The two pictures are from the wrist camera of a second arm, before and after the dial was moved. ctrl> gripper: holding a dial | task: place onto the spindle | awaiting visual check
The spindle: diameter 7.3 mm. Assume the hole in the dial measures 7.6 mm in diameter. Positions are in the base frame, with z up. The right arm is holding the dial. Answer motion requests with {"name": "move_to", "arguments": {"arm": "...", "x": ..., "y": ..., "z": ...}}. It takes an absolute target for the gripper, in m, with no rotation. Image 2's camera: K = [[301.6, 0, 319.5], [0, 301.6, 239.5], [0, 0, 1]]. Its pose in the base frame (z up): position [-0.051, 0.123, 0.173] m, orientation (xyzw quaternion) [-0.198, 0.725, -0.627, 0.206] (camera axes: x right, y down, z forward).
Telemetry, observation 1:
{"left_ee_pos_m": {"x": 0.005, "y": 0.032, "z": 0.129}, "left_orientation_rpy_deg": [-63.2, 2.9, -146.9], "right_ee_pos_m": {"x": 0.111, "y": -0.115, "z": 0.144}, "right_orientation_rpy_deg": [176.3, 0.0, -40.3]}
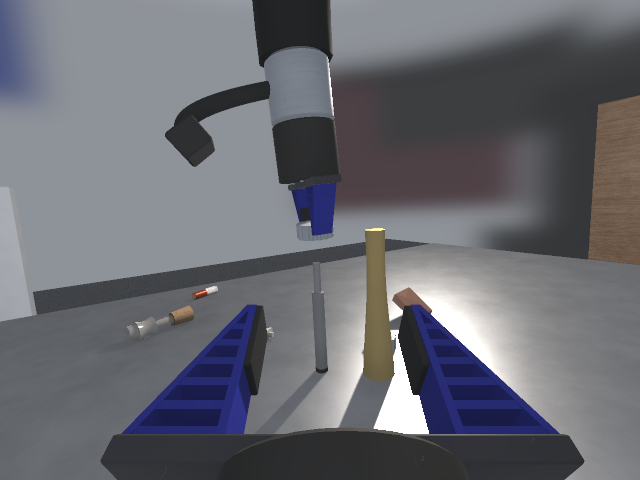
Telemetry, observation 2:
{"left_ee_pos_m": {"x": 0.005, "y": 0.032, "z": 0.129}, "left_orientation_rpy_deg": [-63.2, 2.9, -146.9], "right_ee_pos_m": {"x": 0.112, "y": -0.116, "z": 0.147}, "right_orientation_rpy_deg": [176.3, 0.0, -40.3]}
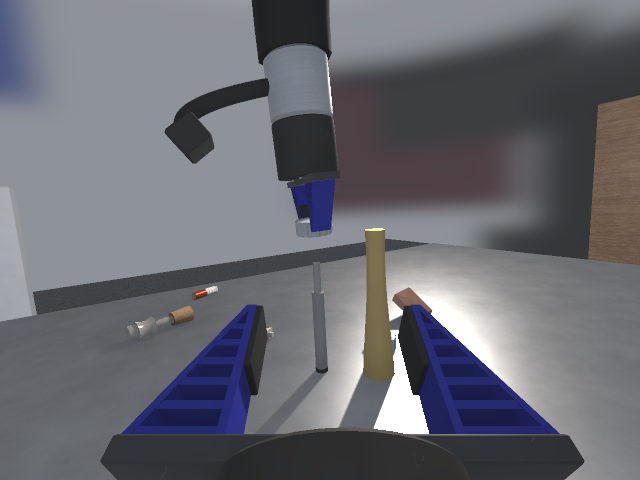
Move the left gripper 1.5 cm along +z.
{"name": "move_to", "arguments": {"arm": "left", "x": 0.005, "y": 0.032, "z": 0.144}}
